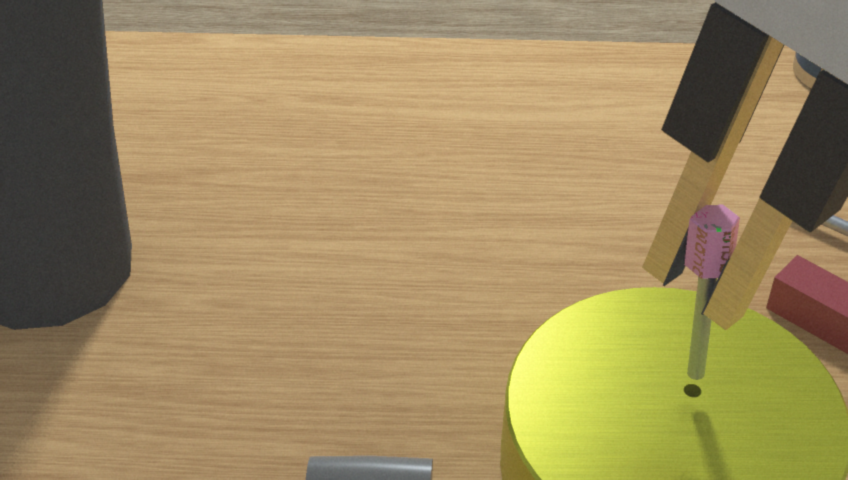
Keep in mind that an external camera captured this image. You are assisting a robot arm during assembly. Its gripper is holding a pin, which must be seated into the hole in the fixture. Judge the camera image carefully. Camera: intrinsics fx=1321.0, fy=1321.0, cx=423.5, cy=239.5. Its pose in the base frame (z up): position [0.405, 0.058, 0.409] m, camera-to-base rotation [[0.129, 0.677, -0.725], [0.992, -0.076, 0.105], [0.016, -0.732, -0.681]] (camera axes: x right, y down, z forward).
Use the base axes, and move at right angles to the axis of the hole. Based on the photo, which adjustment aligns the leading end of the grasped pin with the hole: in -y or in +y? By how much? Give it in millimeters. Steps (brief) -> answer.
Move right ≈ 0.2 mm, along [0.43, 0.90, 0.00]
Move away from the camera ≈ 1.0 mm, along [-0.90, 0.43, 0.00]
y: 0.2 × 0.9 + 1.0 × 0.43 = 0.6 mm
So: 0.6 mm +y
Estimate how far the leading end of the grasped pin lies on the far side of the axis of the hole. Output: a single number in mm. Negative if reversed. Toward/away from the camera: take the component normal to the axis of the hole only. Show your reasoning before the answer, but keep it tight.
Tip at (695, 373), hole at (692, 390)
Gap along the axis ≈ 10.5 mm
Pushed straight in, it lands at (691, 392)
Its miss has a component of 2.1 px towards the camera
Scale that way ≈ 2.0 px/mm
Offset = 2.1 / 2.0 = 1.0 mm
So: -1.0
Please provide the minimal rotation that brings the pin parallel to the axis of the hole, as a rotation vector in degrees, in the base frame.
[-3, 5, 0]
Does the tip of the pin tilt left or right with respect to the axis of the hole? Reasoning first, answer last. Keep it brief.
Tip at (695, 373)
50 mm back along its center line: (708, 268)
If it were straight, that would be at (718, 276)
The difference has a component of 11.6 px left
At about 3.0 px/mm, that's 11.6 / 3.0 = 3.9 mm
Its upper end leans asin(3.9 / 50) = 4° that way, so its tip points right
So: Right
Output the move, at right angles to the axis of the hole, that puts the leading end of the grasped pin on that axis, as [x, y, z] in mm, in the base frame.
[-0.9, 0.6, 0.0]
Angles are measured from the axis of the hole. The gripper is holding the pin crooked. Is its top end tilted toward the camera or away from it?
away
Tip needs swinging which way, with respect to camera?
Away from the camera.
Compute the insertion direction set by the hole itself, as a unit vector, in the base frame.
[0.00, 0.00, -1.00]
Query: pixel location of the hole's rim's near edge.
(690, 397)
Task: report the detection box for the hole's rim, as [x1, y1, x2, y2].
[683, 383, 701, 397]
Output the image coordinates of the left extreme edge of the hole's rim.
(683, 388)
